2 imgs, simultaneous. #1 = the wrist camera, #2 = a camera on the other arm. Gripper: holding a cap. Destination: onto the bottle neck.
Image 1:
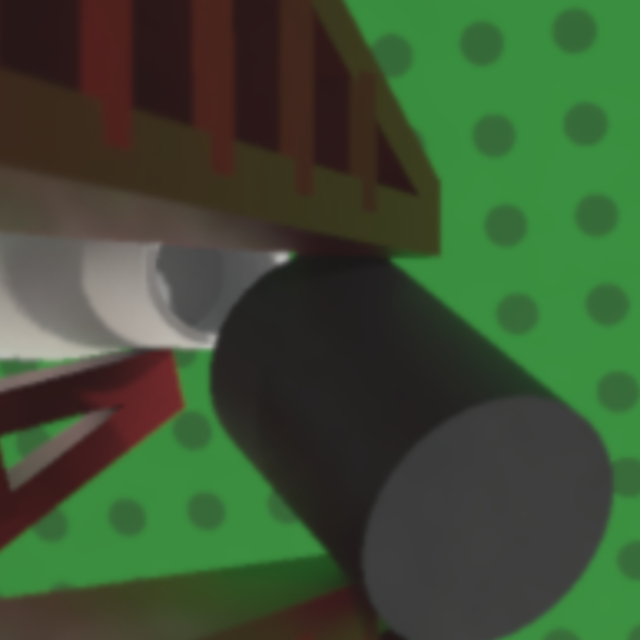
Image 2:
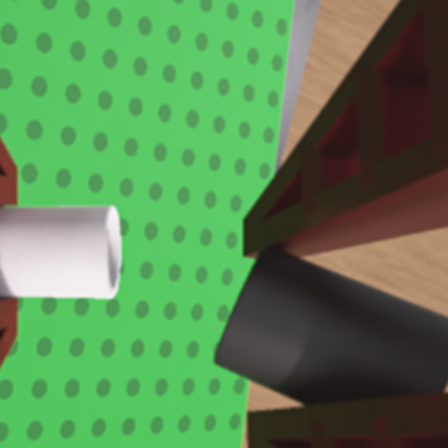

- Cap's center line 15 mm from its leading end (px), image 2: (360, 355)
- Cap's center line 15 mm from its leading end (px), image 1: (423, 459)
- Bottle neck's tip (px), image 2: (113, 251)
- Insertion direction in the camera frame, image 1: [-0.43, -0.03, 0.90]
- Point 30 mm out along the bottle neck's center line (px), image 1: (408, 257)
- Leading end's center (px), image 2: (238, 303)
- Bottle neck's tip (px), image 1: (218, 268)
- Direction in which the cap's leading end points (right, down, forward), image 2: [-0.87, -0.38, 0.33]
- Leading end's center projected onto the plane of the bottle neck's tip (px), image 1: (231, 353)
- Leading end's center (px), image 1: (319, 357)

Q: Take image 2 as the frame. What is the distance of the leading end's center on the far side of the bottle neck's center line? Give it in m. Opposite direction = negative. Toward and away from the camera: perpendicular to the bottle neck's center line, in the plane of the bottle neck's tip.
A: 0.000

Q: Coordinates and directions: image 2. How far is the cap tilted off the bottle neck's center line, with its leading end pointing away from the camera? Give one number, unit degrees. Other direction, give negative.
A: 3

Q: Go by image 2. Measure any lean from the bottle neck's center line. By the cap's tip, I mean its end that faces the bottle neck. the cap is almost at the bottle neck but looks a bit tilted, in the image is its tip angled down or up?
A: its tip is angled up.

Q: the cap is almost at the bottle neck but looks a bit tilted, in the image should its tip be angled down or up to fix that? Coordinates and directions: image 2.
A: its tip should be angled down.
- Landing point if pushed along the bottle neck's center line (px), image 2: (113, 301)
